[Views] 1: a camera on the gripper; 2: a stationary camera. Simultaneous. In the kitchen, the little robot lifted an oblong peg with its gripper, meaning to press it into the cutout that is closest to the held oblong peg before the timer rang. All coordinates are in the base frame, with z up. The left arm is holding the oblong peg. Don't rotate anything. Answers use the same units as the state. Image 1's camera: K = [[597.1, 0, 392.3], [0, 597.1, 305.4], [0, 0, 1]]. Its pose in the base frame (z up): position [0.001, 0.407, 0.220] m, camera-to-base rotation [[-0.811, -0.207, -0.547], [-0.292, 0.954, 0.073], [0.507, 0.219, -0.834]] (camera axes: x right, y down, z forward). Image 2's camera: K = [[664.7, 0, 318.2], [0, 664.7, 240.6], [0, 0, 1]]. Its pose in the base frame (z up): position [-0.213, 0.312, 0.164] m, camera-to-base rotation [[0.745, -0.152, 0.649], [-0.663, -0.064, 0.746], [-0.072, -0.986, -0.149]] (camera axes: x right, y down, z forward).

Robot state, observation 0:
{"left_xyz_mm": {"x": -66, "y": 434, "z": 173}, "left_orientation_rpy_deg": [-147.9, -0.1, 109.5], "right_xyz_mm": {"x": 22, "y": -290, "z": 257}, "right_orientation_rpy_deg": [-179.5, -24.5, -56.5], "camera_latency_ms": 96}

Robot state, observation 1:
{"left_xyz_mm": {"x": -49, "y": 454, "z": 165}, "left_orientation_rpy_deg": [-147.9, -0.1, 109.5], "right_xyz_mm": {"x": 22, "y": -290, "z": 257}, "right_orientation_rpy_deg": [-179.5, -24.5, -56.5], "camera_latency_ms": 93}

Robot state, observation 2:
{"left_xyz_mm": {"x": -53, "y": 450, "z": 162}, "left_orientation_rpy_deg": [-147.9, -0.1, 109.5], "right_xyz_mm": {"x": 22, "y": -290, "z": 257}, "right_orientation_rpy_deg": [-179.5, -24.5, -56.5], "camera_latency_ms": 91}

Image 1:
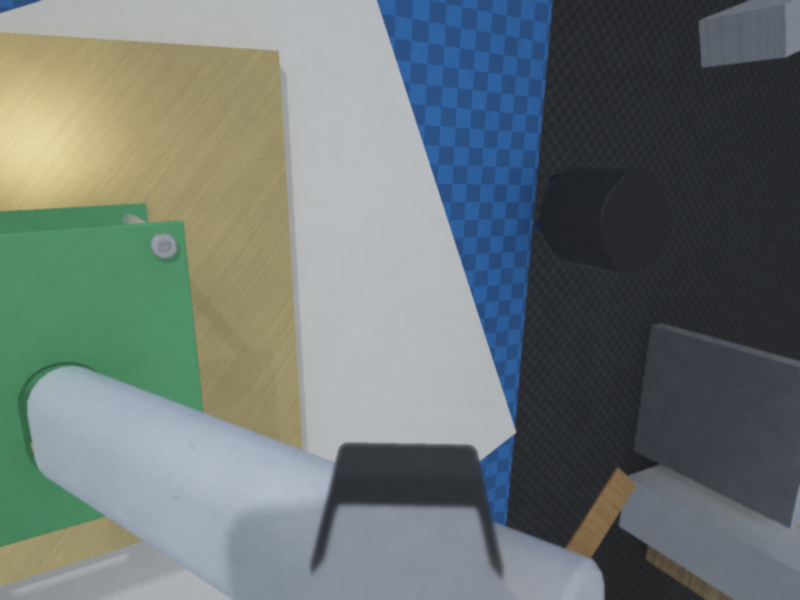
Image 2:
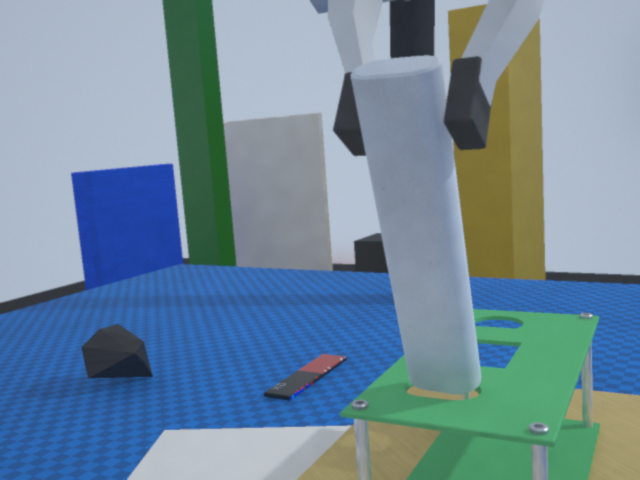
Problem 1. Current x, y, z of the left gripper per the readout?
{"x": -53, "y": 450, "z": 162}
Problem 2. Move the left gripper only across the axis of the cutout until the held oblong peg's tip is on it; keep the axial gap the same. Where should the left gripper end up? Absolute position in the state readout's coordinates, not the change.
{"x": -54, "y": 451, "z": 162}
